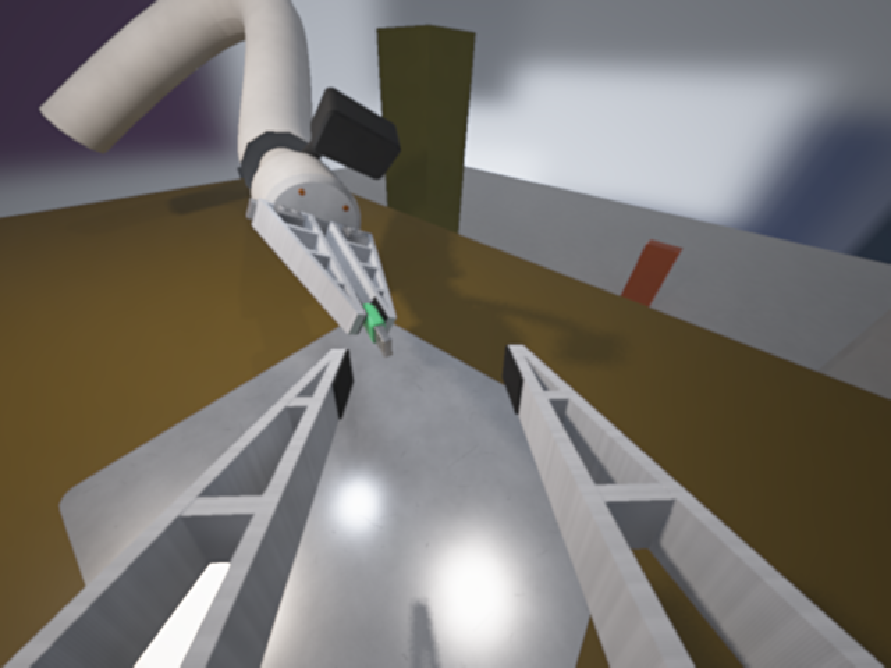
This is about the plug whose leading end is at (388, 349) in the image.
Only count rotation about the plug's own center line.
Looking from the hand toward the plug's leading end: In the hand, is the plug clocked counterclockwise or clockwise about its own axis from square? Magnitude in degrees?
clockwise, 28 deg
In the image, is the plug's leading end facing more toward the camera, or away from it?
toward
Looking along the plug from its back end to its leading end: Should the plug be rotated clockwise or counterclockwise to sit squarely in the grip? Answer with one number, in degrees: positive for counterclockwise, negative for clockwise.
28
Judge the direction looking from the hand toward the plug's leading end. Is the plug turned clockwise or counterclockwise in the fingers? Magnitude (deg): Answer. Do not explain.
clockwise, 28 deg
